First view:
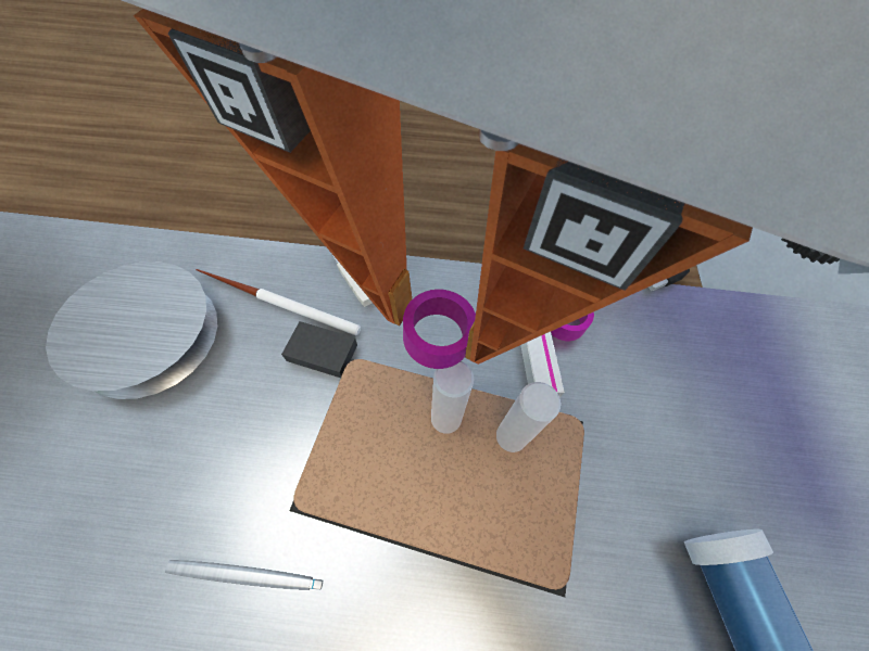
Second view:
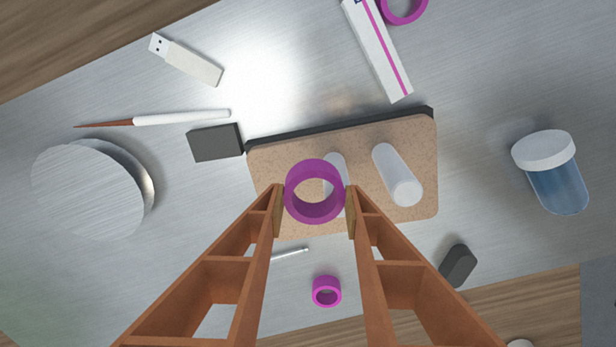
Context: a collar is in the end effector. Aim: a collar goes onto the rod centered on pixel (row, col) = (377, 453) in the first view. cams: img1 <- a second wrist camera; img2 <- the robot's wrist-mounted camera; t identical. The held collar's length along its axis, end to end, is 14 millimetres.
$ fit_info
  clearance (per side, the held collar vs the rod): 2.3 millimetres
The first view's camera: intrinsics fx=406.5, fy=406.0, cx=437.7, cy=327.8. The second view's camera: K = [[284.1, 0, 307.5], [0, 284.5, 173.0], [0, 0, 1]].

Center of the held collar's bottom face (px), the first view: [437, 336]
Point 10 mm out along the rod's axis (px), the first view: [455, 366]
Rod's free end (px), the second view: [339, 205]
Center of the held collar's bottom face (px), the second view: [313, 184]
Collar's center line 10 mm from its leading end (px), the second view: [314, 194]
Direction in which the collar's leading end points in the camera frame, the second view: [-0.03, -0.42, 0.91]
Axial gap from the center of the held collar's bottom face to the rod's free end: 0.9 mm
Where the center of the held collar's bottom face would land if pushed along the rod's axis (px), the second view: [313, 183]
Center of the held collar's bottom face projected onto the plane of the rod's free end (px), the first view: [437, 337]
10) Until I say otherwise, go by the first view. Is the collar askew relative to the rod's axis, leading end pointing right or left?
Left
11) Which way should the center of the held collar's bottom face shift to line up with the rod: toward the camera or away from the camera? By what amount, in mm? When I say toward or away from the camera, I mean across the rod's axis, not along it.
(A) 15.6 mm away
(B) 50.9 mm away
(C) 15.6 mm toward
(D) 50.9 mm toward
C
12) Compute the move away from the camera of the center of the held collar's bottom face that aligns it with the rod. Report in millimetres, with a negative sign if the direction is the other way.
-15.6
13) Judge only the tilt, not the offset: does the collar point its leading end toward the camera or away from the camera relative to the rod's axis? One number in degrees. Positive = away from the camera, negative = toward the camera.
+1
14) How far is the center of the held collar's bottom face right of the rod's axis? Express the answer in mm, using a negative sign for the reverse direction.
-8.2
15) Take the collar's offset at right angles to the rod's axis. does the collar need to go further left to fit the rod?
no
